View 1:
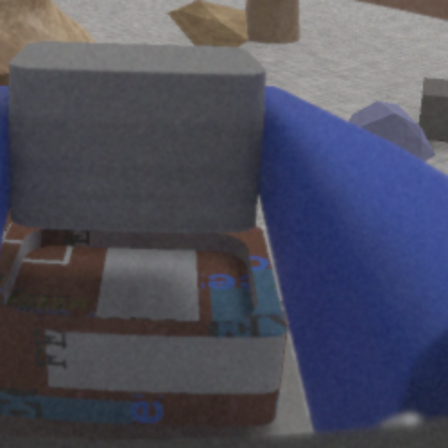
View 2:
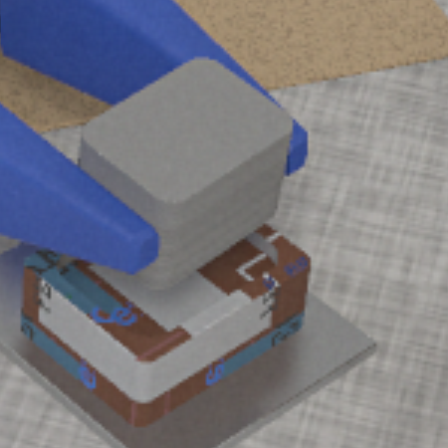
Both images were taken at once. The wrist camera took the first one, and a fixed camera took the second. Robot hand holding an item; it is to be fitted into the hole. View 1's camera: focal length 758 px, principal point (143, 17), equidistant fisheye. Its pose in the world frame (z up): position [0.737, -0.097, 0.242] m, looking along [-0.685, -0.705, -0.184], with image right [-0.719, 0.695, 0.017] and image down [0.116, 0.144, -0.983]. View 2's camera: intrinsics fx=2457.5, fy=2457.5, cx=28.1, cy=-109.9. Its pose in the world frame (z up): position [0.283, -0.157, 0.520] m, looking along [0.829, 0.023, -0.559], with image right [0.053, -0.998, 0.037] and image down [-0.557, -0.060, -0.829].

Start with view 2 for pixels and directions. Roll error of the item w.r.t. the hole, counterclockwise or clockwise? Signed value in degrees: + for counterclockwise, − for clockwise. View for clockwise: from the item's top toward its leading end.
3
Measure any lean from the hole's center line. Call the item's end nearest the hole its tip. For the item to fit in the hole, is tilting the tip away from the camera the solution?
No
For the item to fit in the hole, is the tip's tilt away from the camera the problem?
Yes
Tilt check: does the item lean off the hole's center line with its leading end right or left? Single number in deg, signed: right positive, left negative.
-3
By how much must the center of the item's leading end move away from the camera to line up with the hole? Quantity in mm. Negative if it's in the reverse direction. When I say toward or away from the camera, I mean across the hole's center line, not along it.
0.3
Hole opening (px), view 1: (132, 270)
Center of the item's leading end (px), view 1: (133, 200)
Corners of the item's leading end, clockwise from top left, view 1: (29, 171), (236, 177), (260, 233), (5, 226)
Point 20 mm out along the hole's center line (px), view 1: (133, 161)
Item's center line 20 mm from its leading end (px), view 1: (136, 81)
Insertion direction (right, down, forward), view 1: [-0.02, 0.98, 0.18]
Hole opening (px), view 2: (168, 260)
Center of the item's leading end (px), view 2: (174, 214)
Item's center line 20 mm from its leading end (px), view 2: (186, 142)
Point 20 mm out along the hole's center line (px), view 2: (175, 186)
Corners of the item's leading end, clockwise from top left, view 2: (61, 218), (190, 137), (285, 209), (157, 296)
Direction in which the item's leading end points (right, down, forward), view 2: [-0.08, 0.79, 0.61]
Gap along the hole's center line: 12.9 mm
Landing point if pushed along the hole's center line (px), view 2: (169, 261)
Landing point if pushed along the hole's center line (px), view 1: (132, 269)
